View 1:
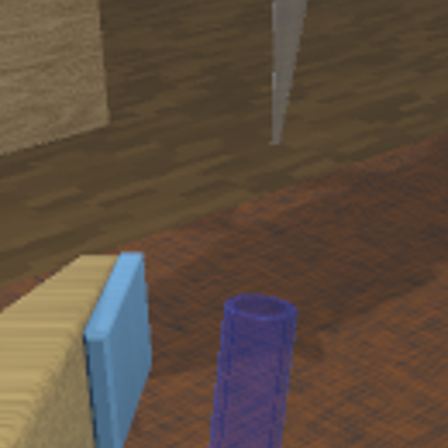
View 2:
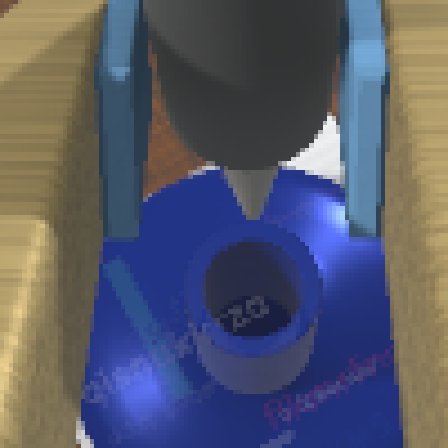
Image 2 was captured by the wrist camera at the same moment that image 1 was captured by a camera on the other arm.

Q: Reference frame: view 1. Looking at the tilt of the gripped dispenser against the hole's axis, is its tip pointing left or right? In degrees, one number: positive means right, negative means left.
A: 0
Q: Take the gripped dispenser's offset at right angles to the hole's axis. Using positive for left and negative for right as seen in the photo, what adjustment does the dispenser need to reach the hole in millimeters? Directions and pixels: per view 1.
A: -1 mm
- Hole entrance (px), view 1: (261, 306)
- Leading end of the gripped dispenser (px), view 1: (275, 143)
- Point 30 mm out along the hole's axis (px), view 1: (275, 192)
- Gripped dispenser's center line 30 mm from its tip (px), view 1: (288, 20)
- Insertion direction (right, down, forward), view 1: [-0.14, 0.95, 0.27]
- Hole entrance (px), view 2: (252, 288)
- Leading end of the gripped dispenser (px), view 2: (253, 211)
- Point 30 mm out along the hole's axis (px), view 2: (251, 245)
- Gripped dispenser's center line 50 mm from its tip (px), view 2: (247, 75)
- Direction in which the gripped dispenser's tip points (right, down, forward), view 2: [0.01, 0.37, 0.93]
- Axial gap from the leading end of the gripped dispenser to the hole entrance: 42 mm
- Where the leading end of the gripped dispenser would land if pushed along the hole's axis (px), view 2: (254, 278)
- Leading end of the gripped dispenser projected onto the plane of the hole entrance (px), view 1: (256, 305)
